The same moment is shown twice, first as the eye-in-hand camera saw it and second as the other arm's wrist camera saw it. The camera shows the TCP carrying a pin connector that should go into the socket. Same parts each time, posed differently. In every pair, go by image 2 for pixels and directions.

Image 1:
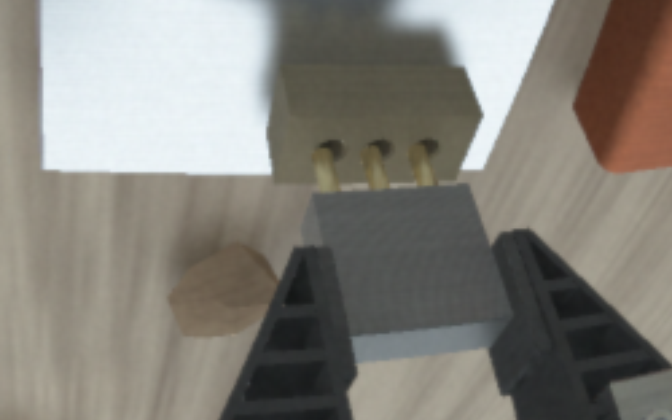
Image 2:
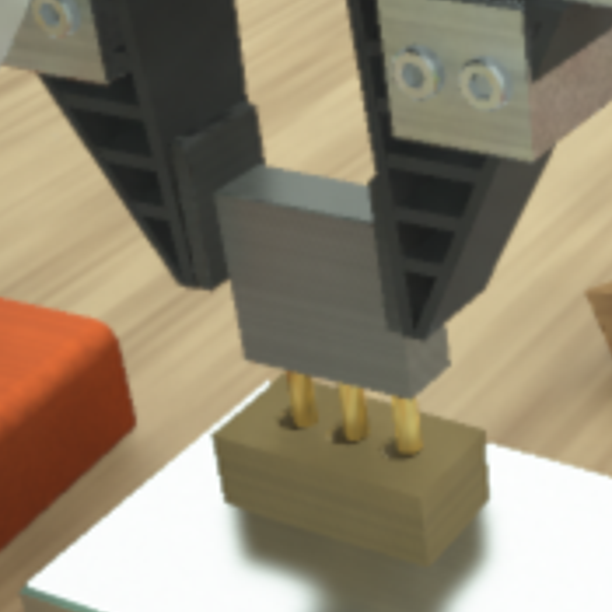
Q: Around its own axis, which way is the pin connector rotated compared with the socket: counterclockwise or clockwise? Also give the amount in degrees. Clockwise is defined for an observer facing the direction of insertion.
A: 0°

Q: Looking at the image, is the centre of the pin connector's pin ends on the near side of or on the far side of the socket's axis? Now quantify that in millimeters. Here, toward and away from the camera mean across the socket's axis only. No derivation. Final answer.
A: near side, 1.5 mm

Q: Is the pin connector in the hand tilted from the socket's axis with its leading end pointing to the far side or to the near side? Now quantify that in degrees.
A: near side, 3°

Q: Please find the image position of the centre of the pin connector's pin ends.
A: (357, 433)

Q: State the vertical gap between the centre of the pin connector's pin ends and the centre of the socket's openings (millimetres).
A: 0.6 mm

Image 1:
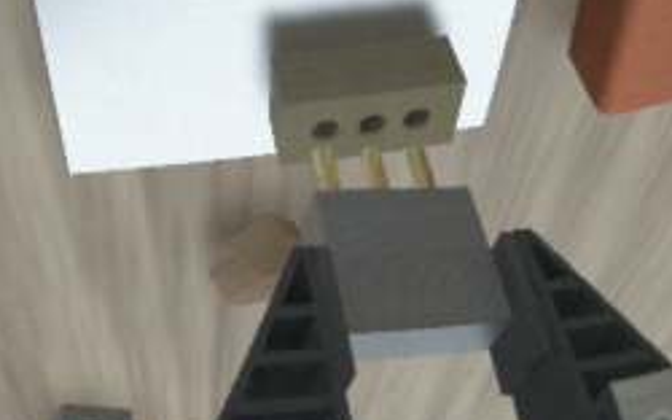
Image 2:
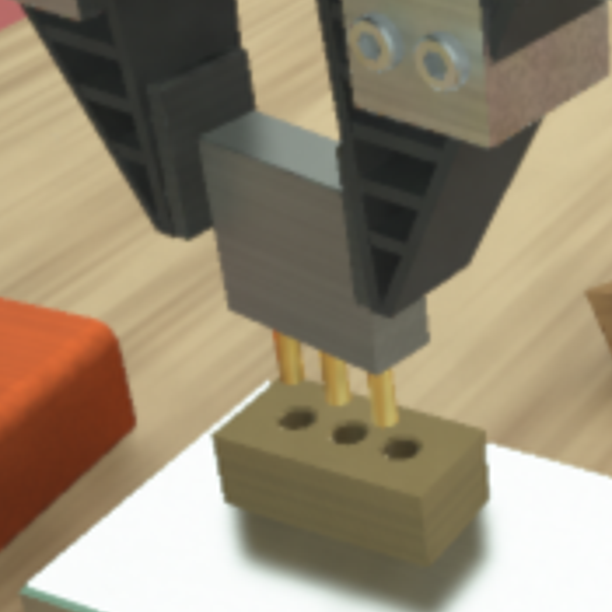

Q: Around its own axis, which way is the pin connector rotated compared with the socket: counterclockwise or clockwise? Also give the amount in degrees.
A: clockwise, 11°

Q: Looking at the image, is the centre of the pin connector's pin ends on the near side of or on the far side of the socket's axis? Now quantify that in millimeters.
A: near side, 6.3 mm

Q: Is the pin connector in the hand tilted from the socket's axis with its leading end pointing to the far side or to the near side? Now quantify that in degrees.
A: 0°

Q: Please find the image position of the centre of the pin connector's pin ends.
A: (338, 398)

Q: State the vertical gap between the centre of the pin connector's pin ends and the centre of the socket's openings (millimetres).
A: 9.7 mm

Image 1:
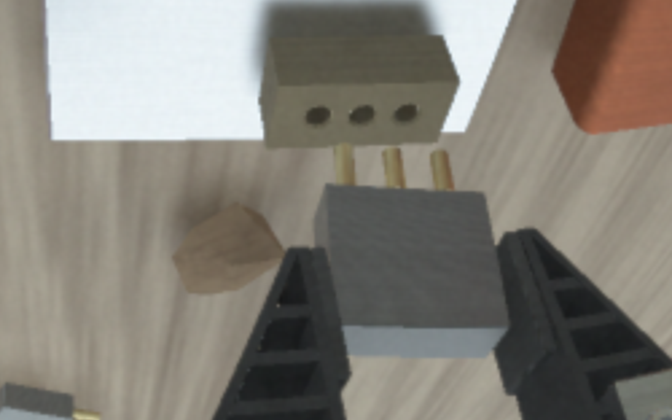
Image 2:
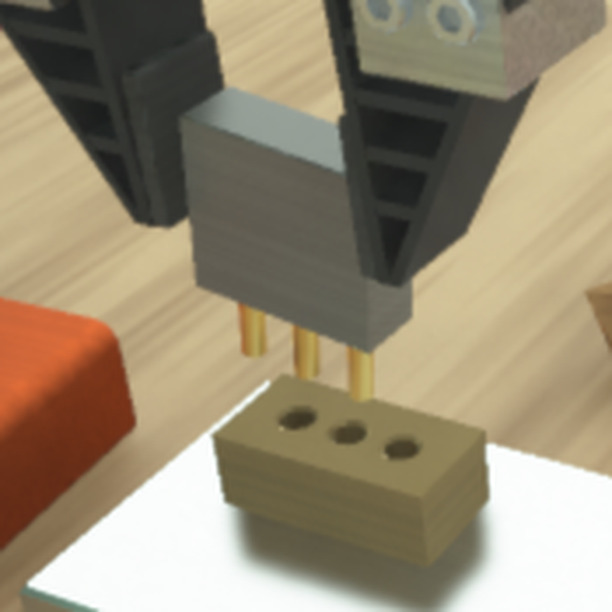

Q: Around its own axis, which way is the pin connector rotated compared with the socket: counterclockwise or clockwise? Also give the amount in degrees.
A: clockwise, 1°

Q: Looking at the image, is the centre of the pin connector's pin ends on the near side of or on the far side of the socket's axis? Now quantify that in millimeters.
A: near side, 2.8 mm

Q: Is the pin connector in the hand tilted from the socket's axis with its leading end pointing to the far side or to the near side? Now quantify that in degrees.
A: far side, 4°

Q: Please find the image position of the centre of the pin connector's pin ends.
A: (307, 371)

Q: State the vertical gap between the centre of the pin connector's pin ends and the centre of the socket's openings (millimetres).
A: 12.0 mm

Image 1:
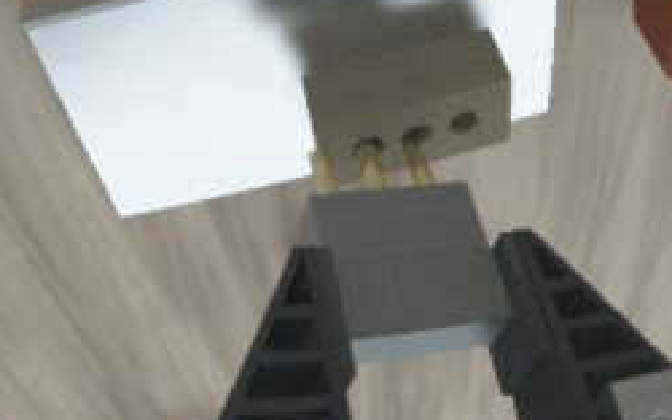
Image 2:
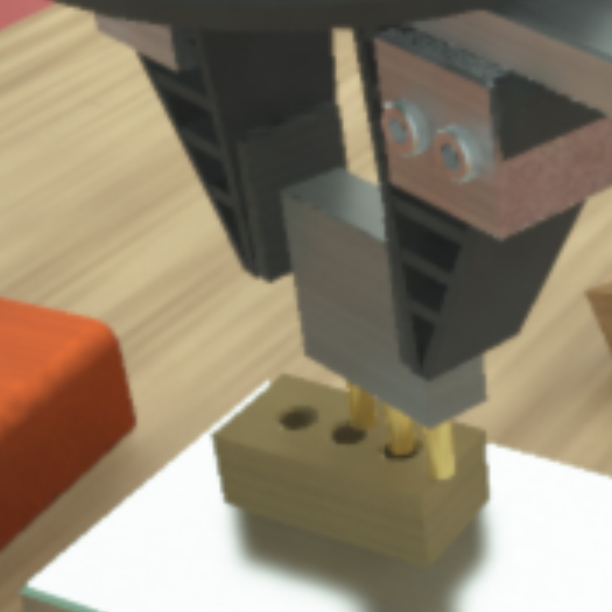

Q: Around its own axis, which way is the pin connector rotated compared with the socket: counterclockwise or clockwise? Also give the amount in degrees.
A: clockwise, 19°

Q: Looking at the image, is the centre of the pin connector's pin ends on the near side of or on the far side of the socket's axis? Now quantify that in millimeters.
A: near side, 5.6 mm

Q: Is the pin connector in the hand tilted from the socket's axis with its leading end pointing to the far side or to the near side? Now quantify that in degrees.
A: near side, 2°

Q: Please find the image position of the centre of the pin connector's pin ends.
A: (402, 447)

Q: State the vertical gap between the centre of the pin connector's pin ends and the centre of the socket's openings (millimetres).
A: 0.4 mm

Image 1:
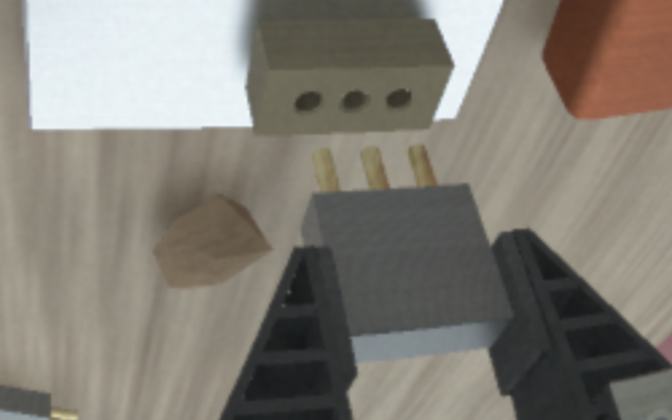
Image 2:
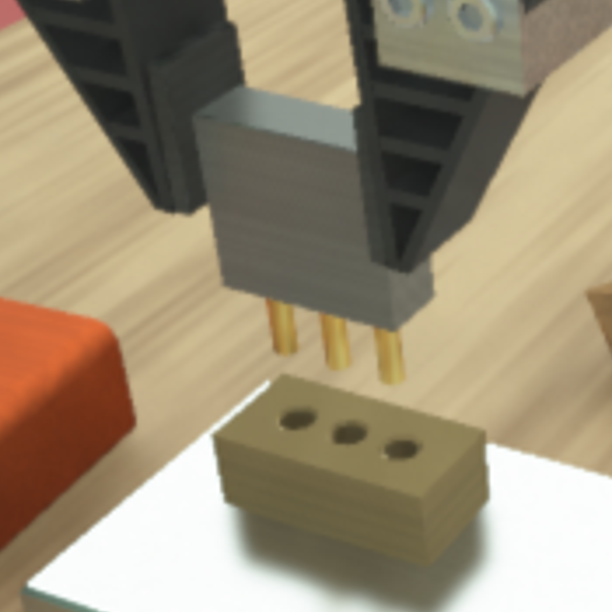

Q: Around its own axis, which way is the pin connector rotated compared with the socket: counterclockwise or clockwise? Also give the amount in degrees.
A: 0°

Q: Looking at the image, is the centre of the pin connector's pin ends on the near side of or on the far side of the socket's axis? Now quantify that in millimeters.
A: 0.0 mm

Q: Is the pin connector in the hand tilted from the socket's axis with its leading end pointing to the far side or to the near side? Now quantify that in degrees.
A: 0°

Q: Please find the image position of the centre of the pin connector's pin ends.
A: (338, 363)

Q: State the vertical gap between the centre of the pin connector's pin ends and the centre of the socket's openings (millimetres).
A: 10.8 mm

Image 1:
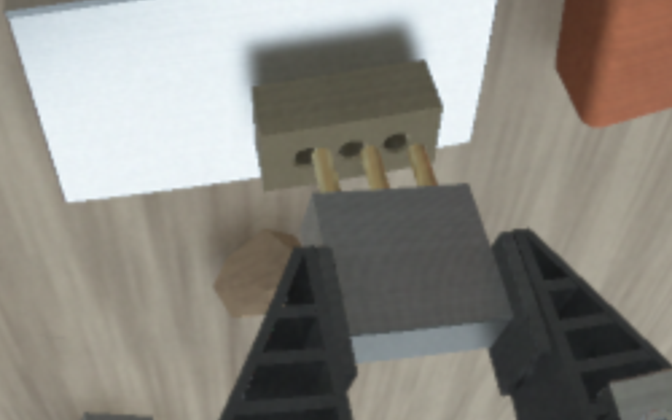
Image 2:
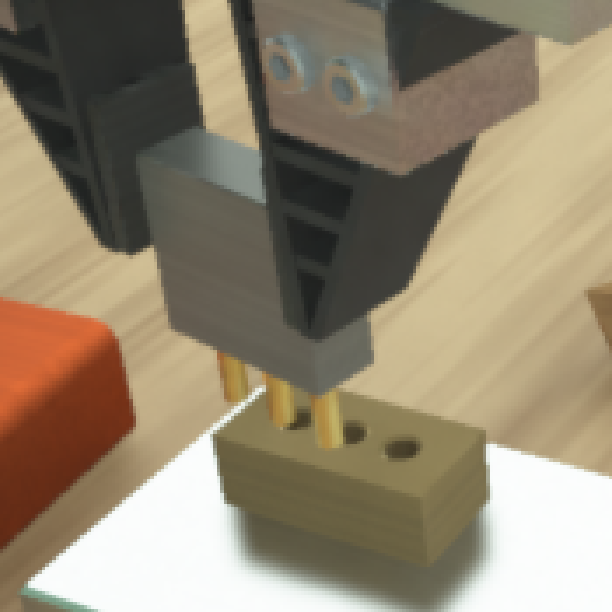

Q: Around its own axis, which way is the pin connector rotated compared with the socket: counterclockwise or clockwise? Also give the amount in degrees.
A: clockwise, 11°

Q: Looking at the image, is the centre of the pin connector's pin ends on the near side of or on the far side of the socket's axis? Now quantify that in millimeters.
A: near side, 8.9 mm

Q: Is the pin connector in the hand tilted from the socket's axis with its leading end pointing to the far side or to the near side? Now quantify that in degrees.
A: 0°

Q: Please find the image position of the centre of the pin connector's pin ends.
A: (283, 418)

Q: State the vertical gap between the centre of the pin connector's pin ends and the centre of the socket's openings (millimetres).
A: 9.7 mm
